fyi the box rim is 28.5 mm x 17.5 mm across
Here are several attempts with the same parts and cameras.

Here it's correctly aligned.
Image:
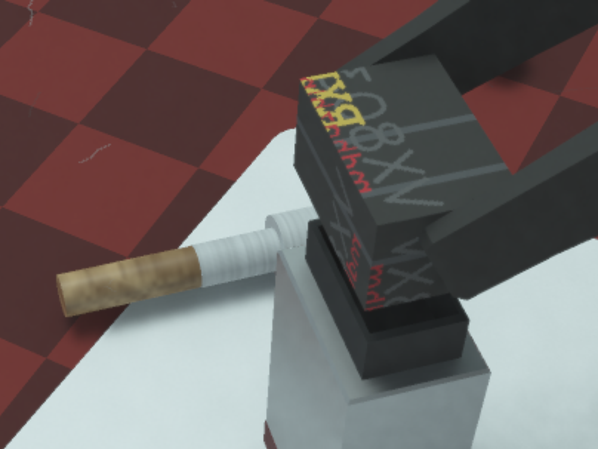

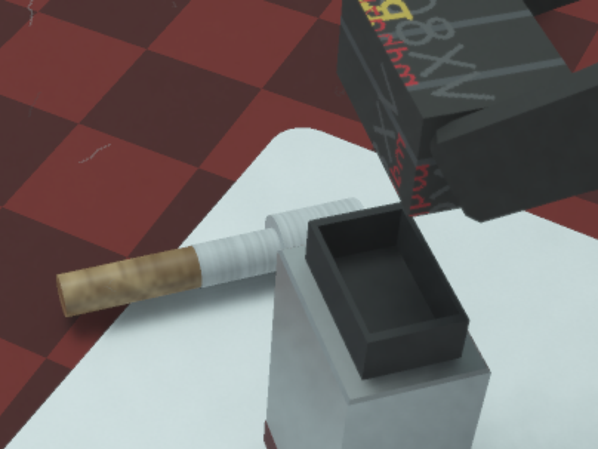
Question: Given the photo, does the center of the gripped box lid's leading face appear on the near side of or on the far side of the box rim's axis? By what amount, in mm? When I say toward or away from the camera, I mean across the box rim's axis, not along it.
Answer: Far side, 2.6 mm
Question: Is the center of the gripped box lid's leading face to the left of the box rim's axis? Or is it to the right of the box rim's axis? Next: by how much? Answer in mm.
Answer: Right, 4.9 mm
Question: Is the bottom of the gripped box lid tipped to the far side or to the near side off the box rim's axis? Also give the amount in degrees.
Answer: 0°
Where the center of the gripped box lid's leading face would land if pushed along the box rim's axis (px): (417, 262)

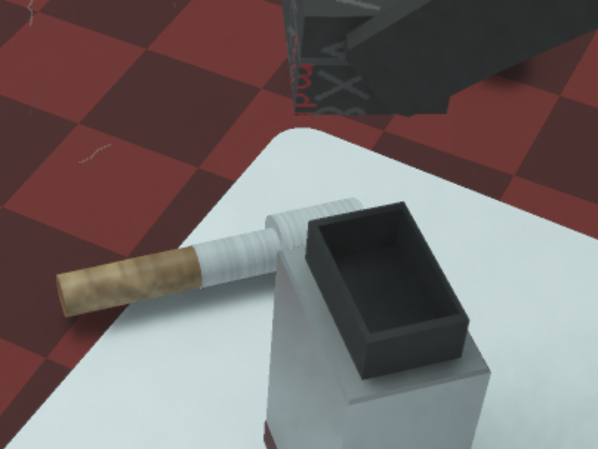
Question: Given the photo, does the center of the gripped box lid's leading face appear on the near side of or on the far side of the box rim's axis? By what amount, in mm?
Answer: Far side, 16.1 mm
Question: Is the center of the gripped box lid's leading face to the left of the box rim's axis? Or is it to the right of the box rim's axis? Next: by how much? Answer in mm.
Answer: Left, 9.3 mm
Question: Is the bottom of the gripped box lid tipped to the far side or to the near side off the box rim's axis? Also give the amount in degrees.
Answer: Far side, 2°
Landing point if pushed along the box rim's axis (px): (340, 195)

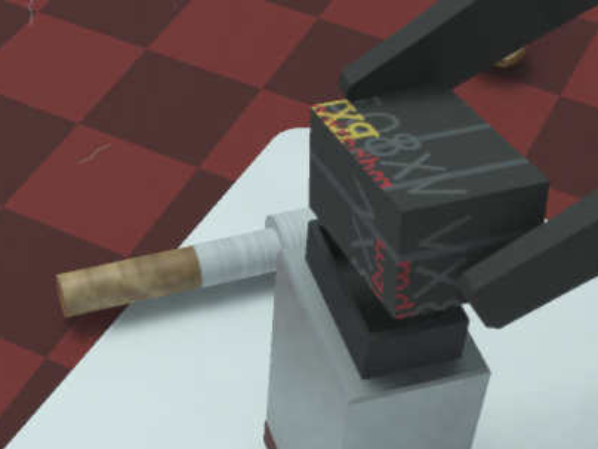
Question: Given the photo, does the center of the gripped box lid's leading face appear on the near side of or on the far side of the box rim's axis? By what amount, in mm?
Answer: Near side, 6.4 mm
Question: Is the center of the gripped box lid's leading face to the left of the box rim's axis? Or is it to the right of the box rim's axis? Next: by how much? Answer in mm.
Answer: Right, 4.0 mm
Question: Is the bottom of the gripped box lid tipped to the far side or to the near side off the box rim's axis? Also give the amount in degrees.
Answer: Near side, 12°
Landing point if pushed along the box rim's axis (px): (406, 300)

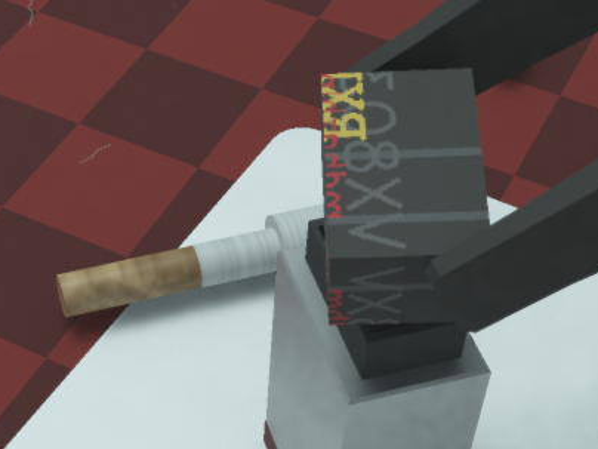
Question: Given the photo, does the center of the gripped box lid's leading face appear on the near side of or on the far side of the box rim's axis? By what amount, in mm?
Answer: Near side, 4.0 mm
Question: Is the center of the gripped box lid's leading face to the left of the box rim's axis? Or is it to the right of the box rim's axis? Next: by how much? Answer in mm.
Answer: Right, 0.7 mm
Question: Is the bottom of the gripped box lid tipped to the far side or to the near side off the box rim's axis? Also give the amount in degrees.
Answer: Far side, 10°
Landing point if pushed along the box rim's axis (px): (388, 286)

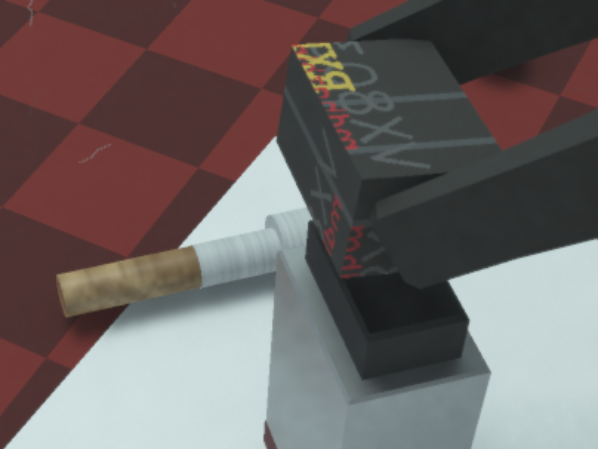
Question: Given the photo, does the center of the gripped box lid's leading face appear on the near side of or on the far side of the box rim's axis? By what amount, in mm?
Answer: Near side, 1.8 mm
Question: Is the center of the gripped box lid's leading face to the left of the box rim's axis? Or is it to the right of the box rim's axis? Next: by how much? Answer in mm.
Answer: Left, 3.5 mm
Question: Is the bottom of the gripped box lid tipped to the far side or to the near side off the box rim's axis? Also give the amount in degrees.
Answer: Near side, 6°
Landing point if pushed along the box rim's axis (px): (364, 273)
